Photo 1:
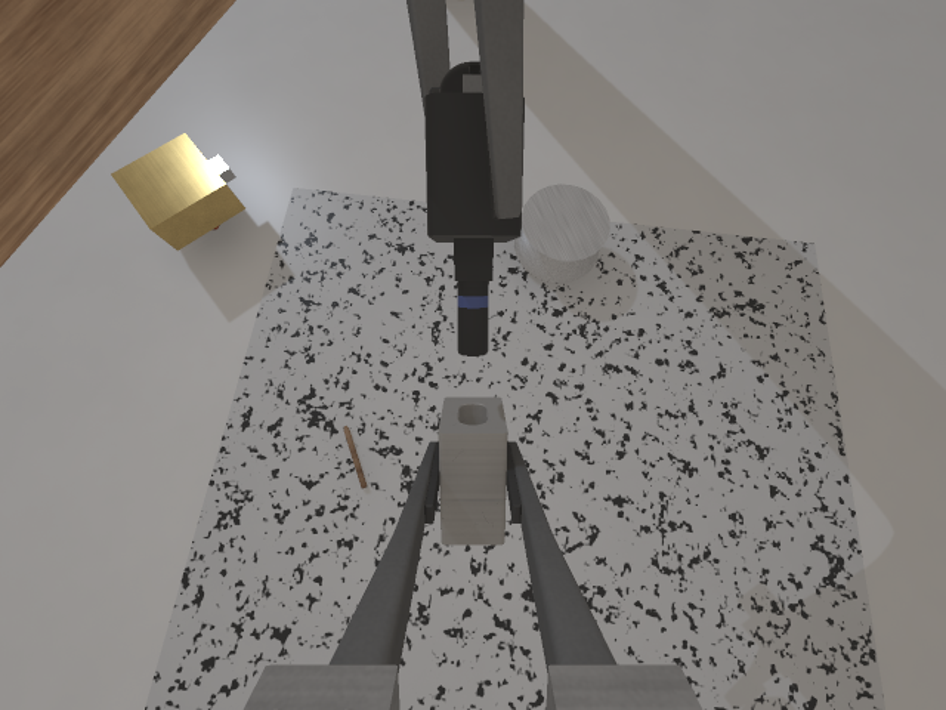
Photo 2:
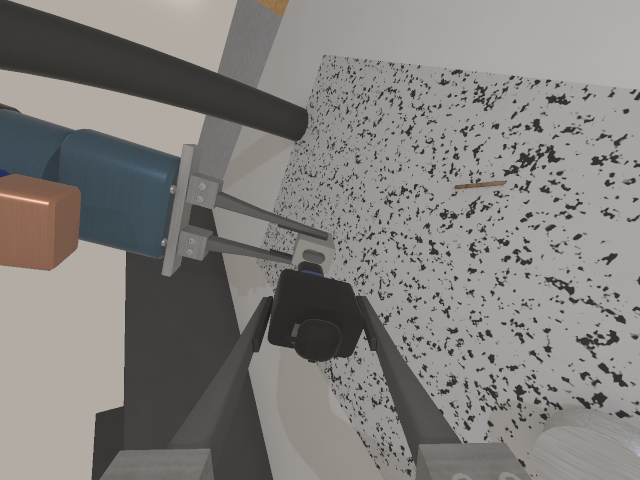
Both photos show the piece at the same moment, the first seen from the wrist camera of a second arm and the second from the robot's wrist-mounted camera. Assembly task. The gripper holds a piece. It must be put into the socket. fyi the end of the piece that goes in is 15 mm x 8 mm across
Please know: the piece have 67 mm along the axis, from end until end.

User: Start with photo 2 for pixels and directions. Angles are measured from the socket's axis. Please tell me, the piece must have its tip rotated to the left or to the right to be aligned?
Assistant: To the right.
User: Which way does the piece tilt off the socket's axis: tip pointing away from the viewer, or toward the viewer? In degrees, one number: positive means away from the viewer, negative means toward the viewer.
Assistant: -1
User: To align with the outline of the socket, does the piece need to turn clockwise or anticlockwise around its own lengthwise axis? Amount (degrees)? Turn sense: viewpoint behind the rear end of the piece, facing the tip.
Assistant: Clockwise, 2°
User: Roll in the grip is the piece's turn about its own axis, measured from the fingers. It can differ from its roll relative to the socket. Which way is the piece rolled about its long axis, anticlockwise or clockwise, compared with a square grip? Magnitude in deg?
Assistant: Clockwise, 17°
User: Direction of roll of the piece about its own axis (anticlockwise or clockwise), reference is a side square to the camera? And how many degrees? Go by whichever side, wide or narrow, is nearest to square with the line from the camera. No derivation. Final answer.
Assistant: Clockwise, 22°
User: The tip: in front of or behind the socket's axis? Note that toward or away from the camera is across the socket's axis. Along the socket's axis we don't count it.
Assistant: In front
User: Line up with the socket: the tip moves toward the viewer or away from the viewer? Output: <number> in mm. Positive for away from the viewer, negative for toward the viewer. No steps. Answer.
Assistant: 1.0
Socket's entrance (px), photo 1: [472, 413]
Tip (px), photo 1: [472, 350]
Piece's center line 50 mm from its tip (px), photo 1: [472, 150]
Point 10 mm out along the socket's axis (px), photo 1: [472, 380]
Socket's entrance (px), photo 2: [313, 256]
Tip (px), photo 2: [310, 268]
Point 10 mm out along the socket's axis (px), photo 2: [314, 263]
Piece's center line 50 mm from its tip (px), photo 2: [315, 321]
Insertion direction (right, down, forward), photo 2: [-0.04, -0.32, 0.95]
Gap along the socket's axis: 19.7 mm
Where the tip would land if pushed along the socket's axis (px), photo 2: [310, 255]
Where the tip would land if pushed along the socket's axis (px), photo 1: [472, 417]
